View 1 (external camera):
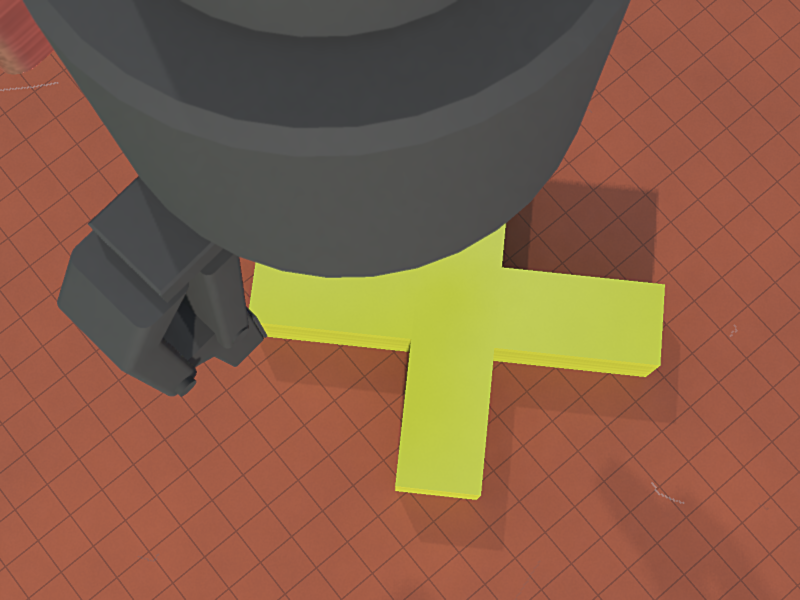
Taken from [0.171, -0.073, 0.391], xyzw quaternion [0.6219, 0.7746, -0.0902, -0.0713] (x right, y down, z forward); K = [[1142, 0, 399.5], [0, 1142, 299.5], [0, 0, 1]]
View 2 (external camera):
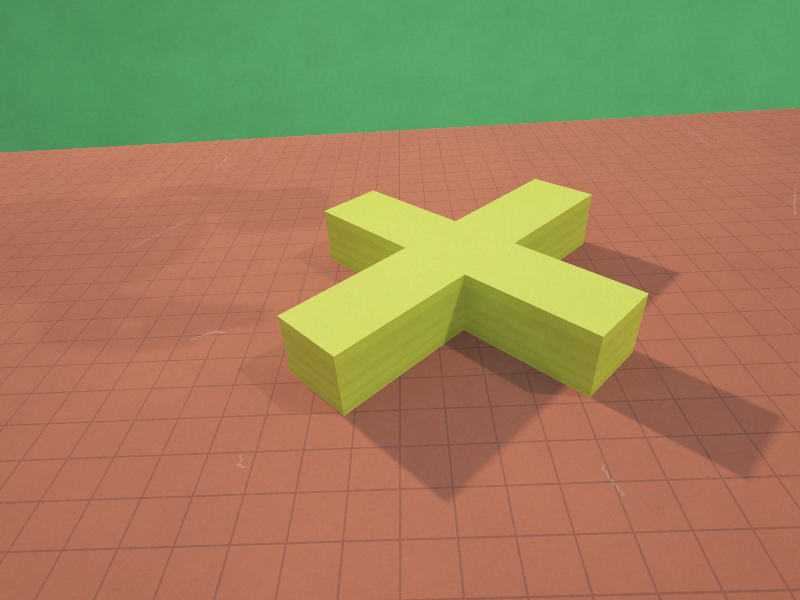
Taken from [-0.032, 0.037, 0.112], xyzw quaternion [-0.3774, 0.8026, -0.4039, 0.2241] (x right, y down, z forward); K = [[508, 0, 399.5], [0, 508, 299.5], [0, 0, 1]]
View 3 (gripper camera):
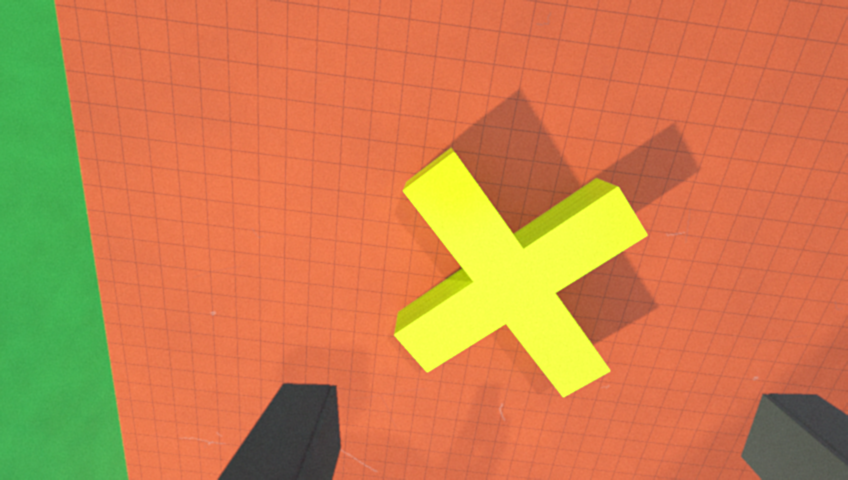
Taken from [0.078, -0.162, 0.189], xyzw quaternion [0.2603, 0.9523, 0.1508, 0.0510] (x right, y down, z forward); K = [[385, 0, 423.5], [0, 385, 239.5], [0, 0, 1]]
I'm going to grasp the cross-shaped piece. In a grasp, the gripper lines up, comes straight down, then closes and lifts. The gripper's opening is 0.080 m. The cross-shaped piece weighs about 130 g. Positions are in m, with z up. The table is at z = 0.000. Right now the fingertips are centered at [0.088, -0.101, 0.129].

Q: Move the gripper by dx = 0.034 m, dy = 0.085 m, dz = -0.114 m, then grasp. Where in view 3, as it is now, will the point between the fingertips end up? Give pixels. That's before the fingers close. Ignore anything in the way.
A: [495, 395]

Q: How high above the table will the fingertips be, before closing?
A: 0.015 m

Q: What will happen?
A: A finger catches its edge, and pushes it aside.
